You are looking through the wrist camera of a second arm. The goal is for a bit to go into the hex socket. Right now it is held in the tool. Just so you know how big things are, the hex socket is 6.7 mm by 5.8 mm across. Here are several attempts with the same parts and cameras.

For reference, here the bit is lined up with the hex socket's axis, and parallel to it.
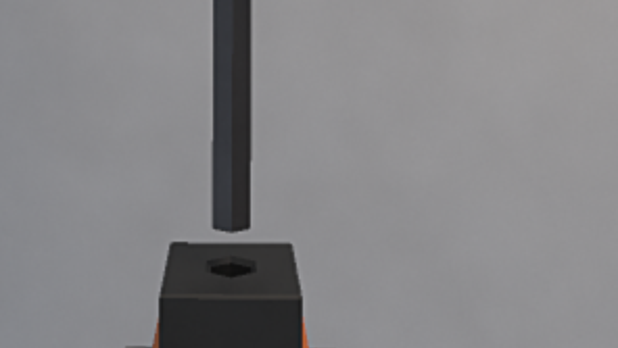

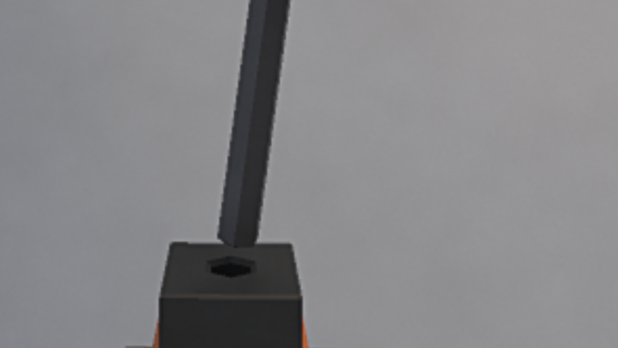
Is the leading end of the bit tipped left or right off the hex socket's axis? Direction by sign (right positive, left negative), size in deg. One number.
-7
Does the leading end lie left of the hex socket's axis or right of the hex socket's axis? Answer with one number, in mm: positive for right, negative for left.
0.9
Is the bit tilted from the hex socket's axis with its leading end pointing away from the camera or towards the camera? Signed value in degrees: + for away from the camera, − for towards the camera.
4
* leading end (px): [237, 239]
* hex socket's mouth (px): [231, 266]
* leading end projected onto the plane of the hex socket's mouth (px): [237, 263]

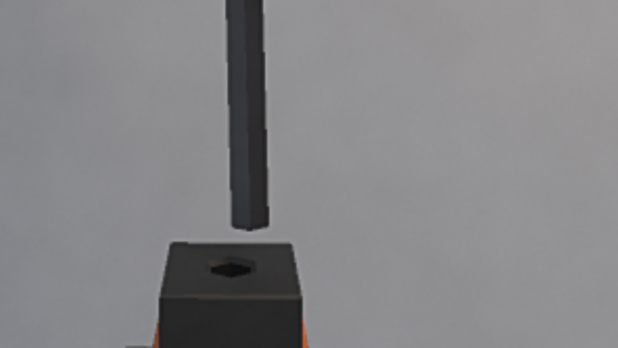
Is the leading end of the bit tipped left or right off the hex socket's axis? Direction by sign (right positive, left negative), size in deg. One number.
2
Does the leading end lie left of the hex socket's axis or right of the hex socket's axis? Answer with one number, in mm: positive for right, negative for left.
2.7
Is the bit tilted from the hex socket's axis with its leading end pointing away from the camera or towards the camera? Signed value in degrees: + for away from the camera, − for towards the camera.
0
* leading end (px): [250, 225]
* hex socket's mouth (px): [231, 266]
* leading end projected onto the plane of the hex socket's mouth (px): [249, 260]
